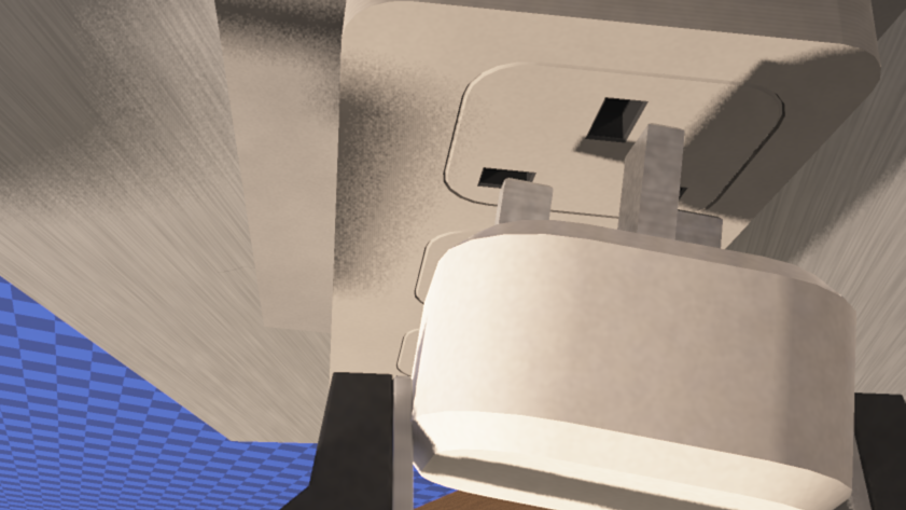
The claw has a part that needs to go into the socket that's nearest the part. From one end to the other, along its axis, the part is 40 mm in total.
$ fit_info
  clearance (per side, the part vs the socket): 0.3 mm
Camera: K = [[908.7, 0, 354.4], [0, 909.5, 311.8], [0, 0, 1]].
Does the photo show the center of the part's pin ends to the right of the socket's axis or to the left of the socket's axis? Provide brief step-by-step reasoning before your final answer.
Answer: Leading end at (632, 169), socket at (599, 152)
Gap along the axis ≈ 10.1 mm
Pushed straight in, it lands at (631, 100)
Its miss has a component of 32.9 px to the right
Scale that way ≈ 7.94 px/mm
Offset = 32.9 / 7.94 = 4.1 mm
Final answer: Right
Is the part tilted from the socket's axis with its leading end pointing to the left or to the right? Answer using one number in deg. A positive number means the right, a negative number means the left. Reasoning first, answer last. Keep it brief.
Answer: Leading end at (632, 169)
30 mm back along its center line: (607, 410)
If it were straight, that would be at (639, 408)
The difference has a component of 32.2 px to the left
At about 9.49 px/mm, that's 32.2 / 9.49 = 3.4 mm
Its back end leans asin(3.4 / 30) = 7° that way, so its leading end points to the right
Final answer: 7
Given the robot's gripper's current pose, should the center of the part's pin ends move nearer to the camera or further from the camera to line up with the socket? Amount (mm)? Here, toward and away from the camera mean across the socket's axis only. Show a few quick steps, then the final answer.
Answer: Leading end at (632, 169), socket at (599, 152)
Gap along the axis ≈ 10.1 mm
Pushed straight in, it lands at (631, 100)
Its miss has a component of 49.5 px nearer to the camera
Scale that way ≈ 4.34 px/mm
Offset = 49.5 / 4.34 = 11.4 mm
Final answer: 11.4 mm further
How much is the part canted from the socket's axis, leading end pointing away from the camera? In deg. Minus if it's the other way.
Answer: -3
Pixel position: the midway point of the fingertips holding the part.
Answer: (608, 398)
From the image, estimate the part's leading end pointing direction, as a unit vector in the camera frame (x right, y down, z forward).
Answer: [0.18, -0.94, 0.29]
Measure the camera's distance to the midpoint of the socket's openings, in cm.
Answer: 13.1 cm
